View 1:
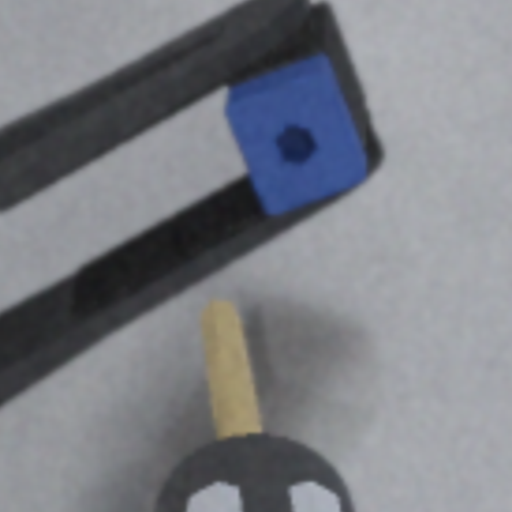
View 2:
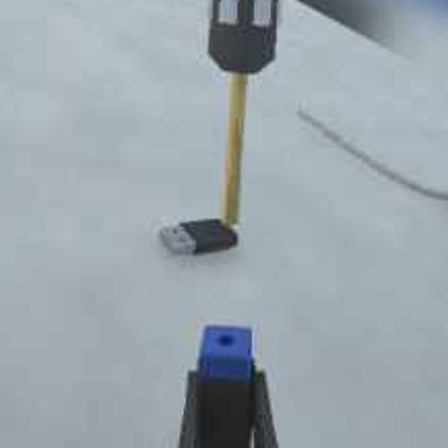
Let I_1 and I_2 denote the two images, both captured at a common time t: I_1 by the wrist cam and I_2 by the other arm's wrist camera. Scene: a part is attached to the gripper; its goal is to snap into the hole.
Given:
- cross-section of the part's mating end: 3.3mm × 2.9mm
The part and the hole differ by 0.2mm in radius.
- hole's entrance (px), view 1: (295, 146)
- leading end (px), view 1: (219, 316)
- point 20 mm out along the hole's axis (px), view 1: (289, 228)
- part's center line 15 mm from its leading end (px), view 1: (233, 401)
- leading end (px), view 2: (229, 223)
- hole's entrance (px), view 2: (226, 339)
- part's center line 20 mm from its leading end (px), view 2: (236, 124)
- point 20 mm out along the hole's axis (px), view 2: (225, 250)
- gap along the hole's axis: 29 mm
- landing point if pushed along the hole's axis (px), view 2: (230, 361)
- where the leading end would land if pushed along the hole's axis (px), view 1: (237, 187)
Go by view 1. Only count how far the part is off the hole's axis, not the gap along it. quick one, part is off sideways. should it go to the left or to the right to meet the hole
to the right
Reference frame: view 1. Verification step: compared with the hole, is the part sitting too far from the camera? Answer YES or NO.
YES
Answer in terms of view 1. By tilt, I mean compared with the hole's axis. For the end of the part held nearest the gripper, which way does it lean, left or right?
right
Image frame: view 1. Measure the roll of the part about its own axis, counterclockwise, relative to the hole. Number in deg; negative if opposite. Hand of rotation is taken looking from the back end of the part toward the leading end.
-1
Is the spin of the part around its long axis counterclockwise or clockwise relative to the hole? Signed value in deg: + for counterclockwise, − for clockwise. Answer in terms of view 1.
-1
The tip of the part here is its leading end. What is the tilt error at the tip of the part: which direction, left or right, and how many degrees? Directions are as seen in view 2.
Left, 4°
